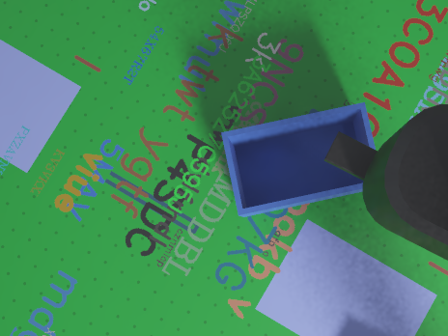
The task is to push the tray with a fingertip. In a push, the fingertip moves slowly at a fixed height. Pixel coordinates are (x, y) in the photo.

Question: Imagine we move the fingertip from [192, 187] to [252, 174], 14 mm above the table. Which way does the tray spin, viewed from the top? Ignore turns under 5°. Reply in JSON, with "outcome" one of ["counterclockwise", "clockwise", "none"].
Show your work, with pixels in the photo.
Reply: In the photo, it goes mostly right.
The center of mass is at [301, 163].
The push's line passes through the center of mass.
Pushing right, through the center of mass, slides it with almost no turn.
Answer: {"outcome": "none"}
